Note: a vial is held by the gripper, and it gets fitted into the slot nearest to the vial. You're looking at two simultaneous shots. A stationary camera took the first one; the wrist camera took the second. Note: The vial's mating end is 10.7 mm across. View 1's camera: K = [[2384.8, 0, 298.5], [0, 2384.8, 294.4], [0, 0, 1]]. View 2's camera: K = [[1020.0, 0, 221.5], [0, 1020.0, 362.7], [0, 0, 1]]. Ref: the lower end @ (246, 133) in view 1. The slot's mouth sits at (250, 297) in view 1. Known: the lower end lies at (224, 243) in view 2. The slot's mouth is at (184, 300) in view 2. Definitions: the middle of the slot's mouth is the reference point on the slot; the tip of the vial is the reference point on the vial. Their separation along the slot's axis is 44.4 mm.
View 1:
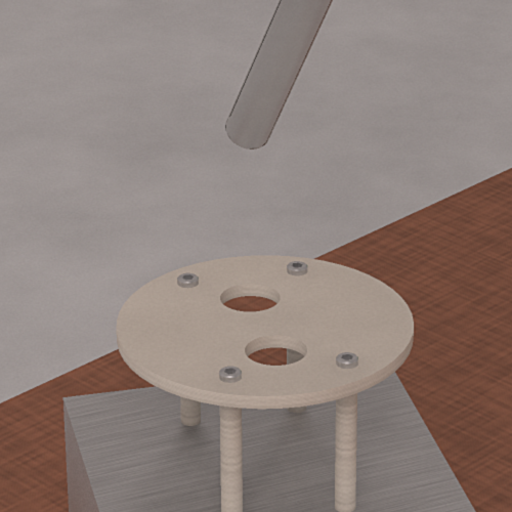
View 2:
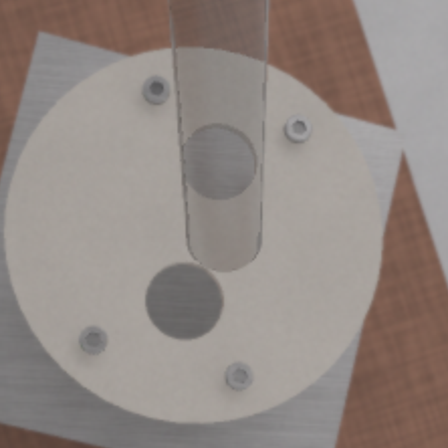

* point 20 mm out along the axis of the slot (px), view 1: (249, 222)
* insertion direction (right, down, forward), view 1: [0.00, 0.89, 0.46]
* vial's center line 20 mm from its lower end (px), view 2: (222, 146)
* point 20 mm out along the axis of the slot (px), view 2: (194, 286)
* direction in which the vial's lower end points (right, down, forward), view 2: [0.02, 0.50, 0.86]
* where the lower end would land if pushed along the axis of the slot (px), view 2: (195, 286)
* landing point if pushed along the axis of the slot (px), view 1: (247, 304)
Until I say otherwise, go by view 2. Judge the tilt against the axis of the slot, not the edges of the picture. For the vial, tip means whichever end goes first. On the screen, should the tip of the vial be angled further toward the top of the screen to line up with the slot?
Yes
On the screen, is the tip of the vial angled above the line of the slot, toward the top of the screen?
No
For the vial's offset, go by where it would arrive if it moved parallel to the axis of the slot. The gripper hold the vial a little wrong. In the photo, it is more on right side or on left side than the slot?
Right side
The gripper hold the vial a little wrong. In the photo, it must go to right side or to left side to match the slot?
Left side
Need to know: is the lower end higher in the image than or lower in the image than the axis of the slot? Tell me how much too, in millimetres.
2.7 mm higher
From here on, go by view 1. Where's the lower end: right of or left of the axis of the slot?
left
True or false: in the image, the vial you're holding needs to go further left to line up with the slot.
False
